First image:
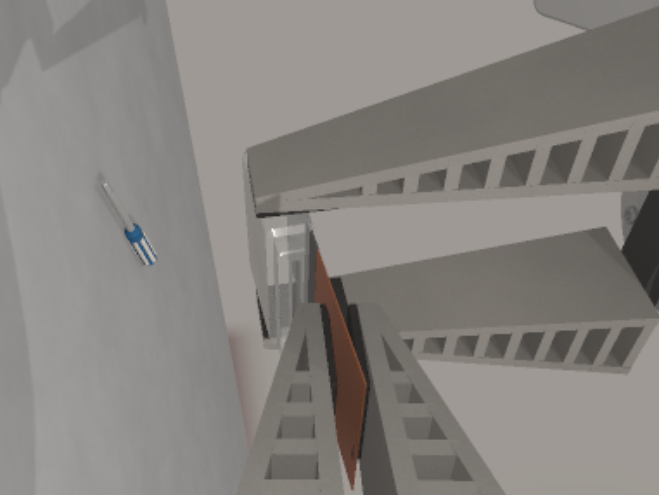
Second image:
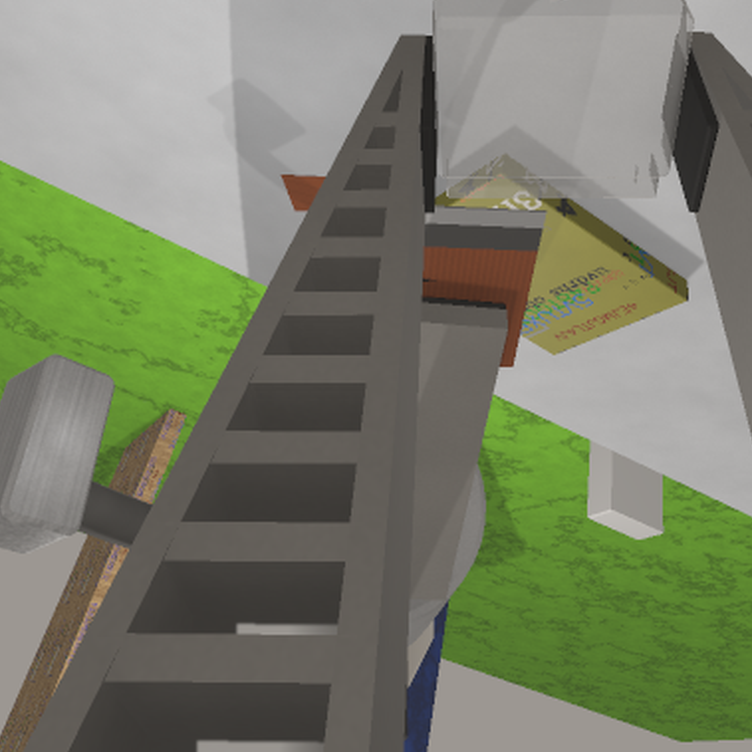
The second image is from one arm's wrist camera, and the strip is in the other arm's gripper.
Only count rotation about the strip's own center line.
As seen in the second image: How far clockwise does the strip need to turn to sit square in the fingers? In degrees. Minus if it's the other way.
-1

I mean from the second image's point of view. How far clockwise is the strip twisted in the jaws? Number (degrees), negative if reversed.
1
